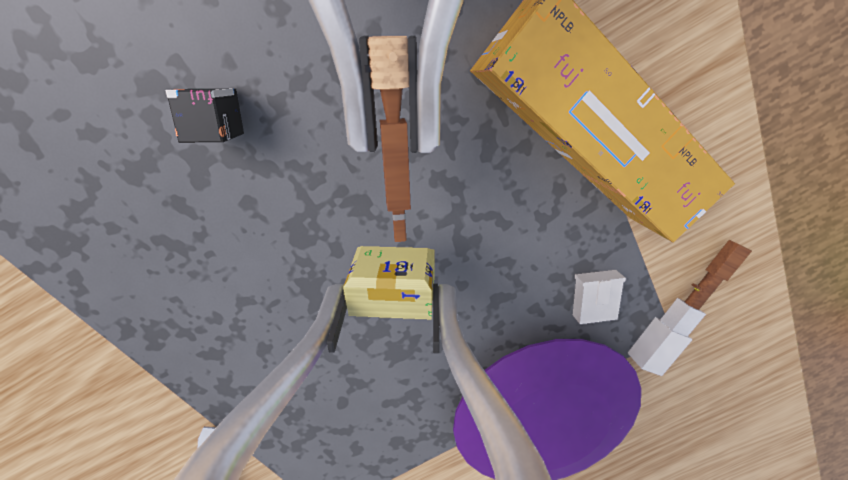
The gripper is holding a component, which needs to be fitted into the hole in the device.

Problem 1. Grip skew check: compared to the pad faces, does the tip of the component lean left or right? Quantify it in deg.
1 degree right
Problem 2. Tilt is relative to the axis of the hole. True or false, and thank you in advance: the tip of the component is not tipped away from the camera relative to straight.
True
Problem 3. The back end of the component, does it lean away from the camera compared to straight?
Yes
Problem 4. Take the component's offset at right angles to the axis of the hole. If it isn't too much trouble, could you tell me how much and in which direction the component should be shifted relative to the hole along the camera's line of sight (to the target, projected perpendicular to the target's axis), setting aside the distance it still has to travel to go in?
3 mm toward the camera
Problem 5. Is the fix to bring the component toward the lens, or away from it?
Toward the lens, 3 mm.
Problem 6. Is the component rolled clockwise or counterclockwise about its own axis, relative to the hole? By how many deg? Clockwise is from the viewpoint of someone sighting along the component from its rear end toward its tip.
Hard to tell from this view: somewhere between 10 degrees counterclockwise and 41 degrees counterclockwise. A closer look or another angle would help.
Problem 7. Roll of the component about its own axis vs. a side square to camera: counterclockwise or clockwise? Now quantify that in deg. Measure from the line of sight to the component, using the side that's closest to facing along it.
Can't tell exactly from this view: somewhere between 15 degrees clockwise and 16 degrees counterclockwise. A closer look or another angle would help.
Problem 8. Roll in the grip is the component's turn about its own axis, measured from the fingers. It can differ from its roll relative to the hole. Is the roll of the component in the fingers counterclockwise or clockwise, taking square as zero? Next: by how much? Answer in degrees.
Hard to tell from this view: somewhere between 5 degrees counterclockwise and 36 degrees counterclockwise. I'd look again from closer, or from another side.
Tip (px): (400, 240)
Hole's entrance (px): (400, 273)
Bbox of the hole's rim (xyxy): [394, 271, 407, 276]
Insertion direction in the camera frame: [0.01, 0.82, 0.58]
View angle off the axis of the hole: 50 degrees
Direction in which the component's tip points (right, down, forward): [0.02, 0.85, 0.52]
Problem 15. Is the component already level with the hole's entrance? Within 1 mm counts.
No
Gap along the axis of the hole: 12 mm
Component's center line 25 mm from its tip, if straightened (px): (396, 170)
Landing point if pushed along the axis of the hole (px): (402, 267)
